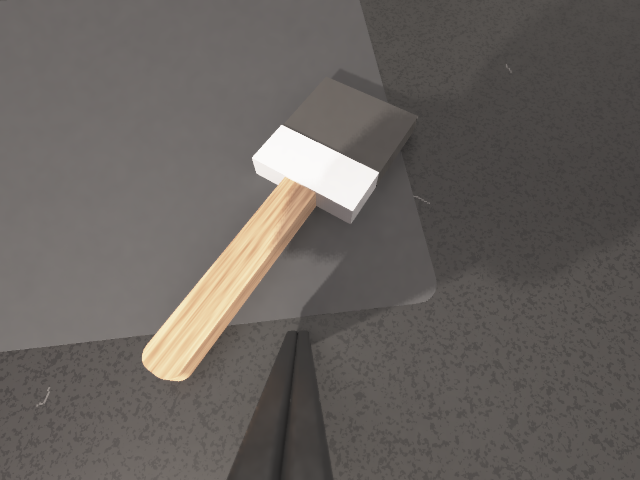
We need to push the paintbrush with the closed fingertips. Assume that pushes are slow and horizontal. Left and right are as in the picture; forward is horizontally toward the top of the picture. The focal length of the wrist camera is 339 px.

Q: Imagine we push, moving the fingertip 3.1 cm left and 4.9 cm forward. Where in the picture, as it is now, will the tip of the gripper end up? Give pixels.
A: (236, 234)

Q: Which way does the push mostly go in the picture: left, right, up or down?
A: up

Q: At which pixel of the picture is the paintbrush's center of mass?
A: (306, 183)

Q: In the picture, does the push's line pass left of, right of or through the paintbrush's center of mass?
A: Left of it

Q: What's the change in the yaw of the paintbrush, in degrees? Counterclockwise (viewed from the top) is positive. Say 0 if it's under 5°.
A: -18

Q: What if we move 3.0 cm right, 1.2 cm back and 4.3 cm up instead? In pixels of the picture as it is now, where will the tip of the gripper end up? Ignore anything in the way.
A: (392, 359)
